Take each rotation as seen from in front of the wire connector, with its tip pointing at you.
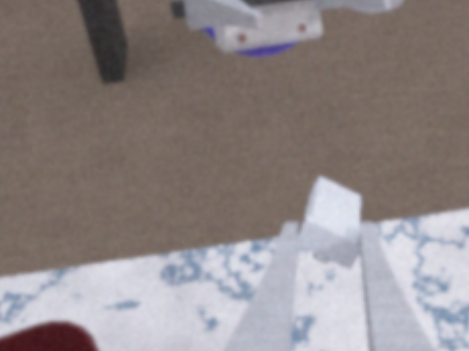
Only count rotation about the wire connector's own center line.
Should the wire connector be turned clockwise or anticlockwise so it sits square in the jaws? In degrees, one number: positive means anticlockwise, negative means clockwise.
-26
